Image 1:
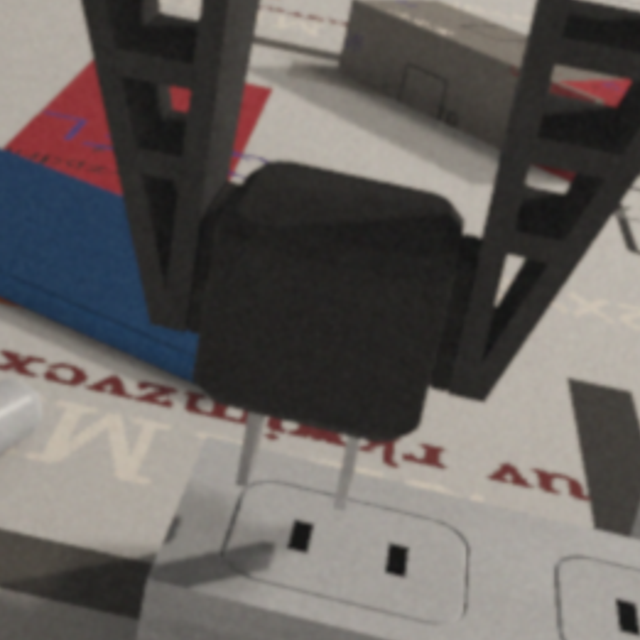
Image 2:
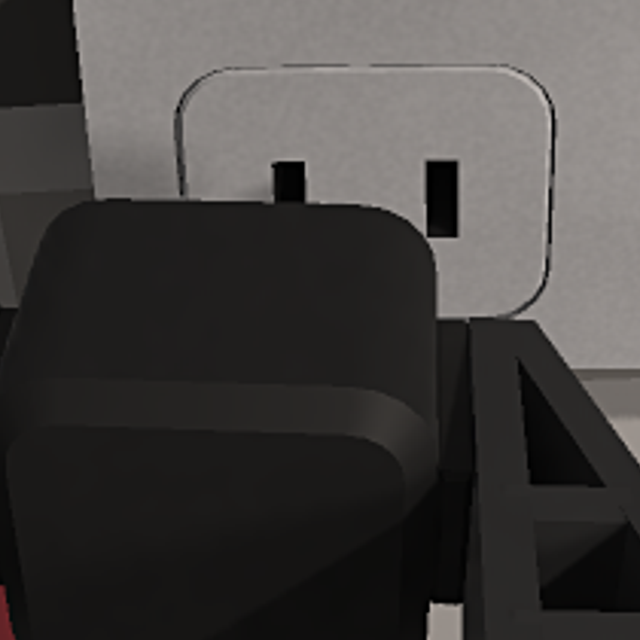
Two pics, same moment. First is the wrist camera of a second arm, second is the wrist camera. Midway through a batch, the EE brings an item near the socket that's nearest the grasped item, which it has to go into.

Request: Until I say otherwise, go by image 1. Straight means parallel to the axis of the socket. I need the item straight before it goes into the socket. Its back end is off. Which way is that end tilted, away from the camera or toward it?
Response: Toward the camera.

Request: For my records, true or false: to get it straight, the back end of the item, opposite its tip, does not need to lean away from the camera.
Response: False

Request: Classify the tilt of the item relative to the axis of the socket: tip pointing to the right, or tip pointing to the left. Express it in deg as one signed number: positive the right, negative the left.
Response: 1

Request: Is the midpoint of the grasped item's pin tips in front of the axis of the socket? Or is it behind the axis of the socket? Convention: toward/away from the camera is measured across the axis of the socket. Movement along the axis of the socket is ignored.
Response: Behind

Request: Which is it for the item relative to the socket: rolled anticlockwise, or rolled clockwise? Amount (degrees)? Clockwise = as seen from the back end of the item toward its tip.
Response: Clockwise, 2 deg
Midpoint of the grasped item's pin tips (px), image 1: (293, 487)
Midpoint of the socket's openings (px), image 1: (348, 547)
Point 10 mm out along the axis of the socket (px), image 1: (364, 480)
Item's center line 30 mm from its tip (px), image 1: (334, 276)
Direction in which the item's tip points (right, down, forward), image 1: [-0.16, 0.92, 0.37]
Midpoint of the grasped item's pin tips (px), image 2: (257, 229)
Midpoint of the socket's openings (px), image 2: (366, 200)
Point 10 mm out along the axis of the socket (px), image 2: (365, 264)
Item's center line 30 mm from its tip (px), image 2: (222, 476)
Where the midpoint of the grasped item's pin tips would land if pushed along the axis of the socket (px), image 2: (262, 191)
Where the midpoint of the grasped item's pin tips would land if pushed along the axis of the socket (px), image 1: (284, 527)
